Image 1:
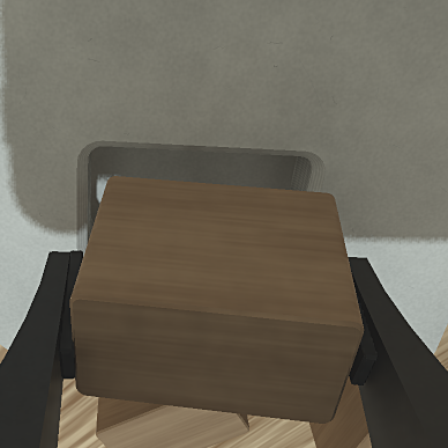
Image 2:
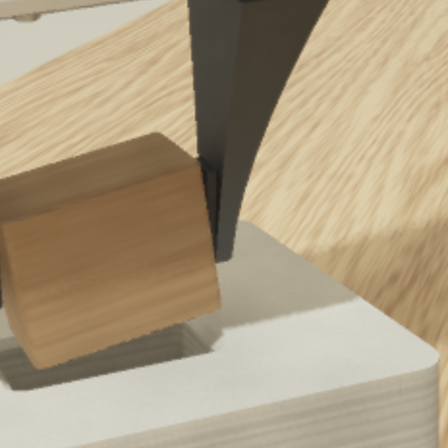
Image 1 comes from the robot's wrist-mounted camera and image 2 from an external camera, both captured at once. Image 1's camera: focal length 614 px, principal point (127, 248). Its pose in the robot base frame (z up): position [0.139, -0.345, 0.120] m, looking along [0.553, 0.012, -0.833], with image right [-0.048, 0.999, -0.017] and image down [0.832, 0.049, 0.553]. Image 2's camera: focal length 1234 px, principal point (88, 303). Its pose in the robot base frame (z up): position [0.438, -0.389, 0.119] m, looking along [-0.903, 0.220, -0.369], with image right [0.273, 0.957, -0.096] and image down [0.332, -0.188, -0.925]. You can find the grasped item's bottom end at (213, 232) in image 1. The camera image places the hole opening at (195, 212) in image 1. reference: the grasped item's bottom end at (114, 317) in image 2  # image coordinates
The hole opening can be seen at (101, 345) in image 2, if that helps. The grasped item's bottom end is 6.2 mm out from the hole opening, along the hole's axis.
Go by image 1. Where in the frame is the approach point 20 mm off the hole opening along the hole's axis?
(204, 270)
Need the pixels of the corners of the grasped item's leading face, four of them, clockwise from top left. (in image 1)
(109, 176), (333, 194), (310, 285), (111, 265)
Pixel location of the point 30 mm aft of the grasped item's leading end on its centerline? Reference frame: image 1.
(208, 346)
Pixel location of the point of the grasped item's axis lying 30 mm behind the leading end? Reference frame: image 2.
(88, 191)
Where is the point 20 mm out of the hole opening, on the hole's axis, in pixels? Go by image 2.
(93, 259)
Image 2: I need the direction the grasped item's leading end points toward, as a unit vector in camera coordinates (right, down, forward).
[0.19, 0.86, 0.47]
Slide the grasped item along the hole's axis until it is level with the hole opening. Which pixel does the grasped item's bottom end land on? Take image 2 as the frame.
(116, 344)
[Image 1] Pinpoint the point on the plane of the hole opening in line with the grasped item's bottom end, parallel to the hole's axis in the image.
(210, 216)
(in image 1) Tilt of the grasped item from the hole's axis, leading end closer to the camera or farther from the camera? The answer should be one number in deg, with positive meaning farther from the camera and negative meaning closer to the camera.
-3
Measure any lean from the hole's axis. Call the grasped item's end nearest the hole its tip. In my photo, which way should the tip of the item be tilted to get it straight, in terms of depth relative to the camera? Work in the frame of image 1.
Away from the camera
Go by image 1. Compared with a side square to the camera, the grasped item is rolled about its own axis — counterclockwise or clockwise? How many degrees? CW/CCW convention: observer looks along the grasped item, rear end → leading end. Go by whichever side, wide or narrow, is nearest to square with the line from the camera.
Clockwise, 3 deg
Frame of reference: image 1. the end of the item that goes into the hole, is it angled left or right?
right
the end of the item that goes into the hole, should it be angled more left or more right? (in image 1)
left
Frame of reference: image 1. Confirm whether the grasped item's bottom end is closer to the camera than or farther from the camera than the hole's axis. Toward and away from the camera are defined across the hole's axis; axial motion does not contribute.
Farther
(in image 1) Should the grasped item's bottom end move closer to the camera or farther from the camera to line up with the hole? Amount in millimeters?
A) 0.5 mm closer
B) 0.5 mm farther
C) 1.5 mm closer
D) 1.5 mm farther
C
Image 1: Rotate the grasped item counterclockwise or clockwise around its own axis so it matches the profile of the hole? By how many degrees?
Clockwise, 2 deg
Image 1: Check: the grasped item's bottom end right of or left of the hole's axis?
Right
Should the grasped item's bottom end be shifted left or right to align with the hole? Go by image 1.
Left
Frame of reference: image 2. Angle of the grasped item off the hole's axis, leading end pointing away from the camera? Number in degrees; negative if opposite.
7
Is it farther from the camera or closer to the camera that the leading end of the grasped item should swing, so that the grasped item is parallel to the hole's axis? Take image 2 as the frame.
Closer
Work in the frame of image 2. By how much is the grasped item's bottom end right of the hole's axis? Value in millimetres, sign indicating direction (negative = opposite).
3.2
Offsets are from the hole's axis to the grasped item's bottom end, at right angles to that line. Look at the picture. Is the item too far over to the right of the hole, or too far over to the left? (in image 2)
right
